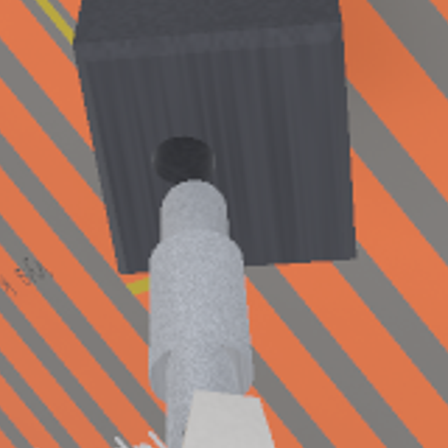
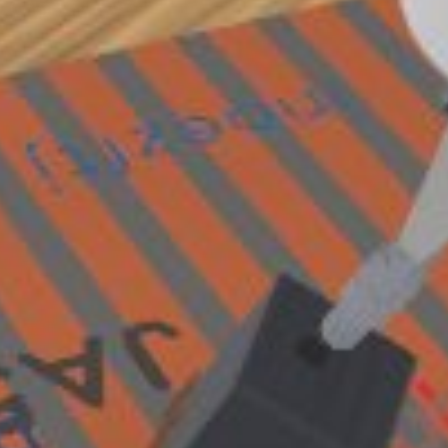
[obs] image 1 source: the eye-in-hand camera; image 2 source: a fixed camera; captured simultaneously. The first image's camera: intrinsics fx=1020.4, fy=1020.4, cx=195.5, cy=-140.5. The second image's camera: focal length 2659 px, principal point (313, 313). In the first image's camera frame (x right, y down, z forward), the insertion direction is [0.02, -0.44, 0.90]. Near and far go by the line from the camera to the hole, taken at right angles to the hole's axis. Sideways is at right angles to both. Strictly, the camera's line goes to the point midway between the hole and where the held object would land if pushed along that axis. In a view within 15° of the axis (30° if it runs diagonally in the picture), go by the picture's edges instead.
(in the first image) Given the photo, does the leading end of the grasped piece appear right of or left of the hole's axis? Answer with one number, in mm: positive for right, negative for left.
1.4
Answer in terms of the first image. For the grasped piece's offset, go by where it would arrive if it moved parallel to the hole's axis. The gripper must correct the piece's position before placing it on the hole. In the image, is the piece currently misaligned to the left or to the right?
To the right
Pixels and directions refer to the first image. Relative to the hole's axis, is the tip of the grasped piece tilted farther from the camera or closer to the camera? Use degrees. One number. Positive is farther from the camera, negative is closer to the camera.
-1
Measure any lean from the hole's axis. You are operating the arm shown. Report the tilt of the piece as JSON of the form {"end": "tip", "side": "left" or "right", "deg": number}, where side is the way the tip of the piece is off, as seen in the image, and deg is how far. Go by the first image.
{"end": "tip", "side": "left", "deg": 3}
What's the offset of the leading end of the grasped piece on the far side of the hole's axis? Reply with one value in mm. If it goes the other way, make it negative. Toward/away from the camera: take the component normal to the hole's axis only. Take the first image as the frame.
0.3
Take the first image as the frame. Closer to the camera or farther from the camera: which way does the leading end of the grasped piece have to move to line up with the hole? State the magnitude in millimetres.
closer, 0.3 mm
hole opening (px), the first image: (183, 161)
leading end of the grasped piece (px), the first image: (193, 201)
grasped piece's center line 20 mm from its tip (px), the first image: (199, 347)
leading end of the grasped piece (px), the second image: (335, 336)
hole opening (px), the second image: (313, 352)
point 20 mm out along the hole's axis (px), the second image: (367, 285)
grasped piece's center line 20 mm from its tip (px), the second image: (394, 273)
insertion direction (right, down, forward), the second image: [-0.50, 0.63, 0.60]
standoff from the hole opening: 6.4 mm
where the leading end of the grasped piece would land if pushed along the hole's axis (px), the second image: (318, 357)
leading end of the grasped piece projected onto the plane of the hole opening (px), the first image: (194, 163)
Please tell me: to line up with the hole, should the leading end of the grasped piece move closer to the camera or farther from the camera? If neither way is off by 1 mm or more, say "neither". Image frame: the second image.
neither
